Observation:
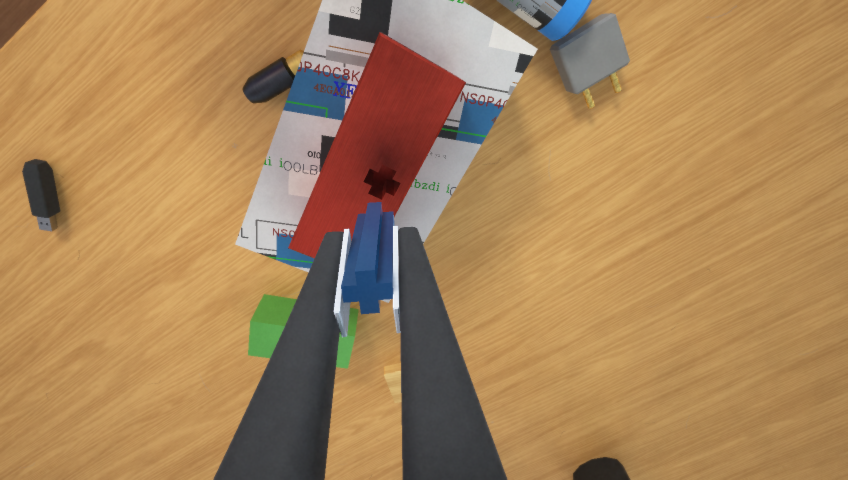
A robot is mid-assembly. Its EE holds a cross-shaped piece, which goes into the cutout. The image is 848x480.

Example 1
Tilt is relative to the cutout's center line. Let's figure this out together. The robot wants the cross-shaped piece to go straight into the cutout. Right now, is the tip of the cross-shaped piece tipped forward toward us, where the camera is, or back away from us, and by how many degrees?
Back away from us, 2.2 degrees.

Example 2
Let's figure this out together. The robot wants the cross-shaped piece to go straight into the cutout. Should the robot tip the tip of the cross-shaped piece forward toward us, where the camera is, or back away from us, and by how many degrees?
Forward toward us, 2.2 degrees.

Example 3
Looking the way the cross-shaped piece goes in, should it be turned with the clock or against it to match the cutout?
With it

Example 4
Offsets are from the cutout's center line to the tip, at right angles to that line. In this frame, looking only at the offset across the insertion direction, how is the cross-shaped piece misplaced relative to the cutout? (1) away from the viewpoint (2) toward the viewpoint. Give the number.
1

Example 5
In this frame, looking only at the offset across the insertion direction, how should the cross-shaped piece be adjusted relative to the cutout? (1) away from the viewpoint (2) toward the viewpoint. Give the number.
2

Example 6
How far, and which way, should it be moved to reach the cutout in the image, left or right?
1 mm right
